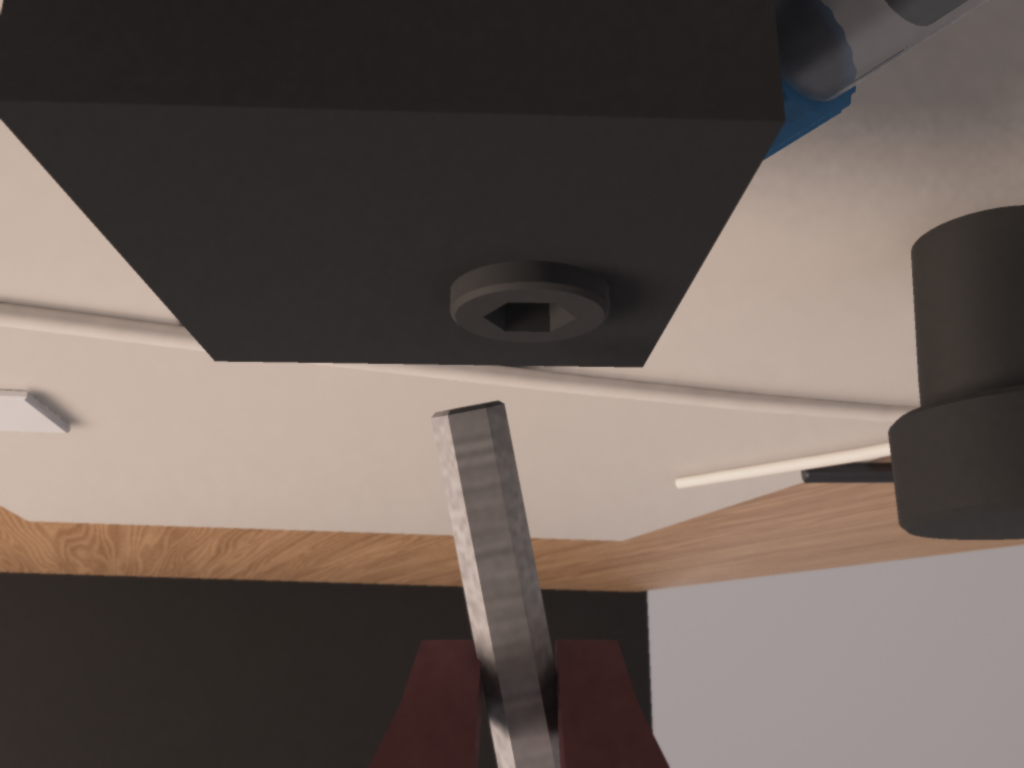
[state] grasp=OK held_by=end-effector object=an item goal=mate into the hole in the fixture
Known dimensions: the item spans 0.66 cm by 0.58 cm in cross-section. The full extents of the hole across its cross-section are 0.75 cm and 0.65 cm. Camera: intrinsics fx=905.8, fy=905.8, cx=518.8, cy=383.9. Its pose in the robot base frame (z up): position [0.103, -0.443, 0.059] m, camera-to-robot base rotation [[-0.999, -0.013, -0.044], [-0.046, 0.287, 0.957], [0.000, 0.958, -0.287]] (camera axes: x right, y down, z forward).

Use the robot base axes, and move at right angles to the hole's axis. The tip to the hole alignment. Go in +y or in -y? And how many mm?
9.8 mm -y

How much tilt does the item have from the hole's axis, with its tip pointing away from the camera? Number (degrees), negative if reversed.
-16

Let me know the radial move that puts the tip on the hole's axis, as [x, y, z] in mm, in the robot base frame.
[-5.0, -9.8, 0.0]

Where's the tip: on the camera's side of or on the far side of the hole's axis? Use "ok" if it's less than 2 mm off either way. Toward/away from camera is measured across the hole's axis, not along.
Far side

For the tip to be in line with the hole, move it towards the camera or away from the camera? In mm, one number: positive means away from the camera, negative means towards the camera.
-9.7

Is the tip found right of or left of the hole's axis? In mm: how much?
5.2 mm left

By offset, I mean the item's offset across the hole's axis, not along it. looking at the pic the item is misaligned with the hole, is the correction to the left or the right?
to the right

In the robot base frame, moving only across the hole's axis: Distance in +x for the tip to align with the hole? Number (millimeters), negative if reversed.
-5.0

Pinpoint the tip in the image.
(466, 406)

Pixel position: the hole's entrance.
(529, 317)

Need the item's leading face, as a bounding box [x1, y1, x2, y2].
[432, 399, 501, 413]

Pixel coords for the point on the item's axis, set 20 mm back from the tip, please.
(509, 627)

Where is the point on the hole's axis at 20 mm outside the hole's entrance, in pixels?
(530, 572)

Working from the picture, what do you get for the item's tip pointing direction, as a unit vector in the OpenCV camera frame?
[-0.19, -0.98, 0.00]

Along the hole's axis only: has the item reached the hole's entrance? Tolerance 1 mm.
No

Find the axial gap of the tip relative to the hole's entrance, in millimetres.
4.7

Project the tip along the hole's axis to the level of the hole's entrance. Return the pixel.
(467, 355)

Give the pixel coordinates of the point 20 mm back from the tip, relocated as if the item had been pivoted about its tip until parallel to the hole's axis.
(462, 641)
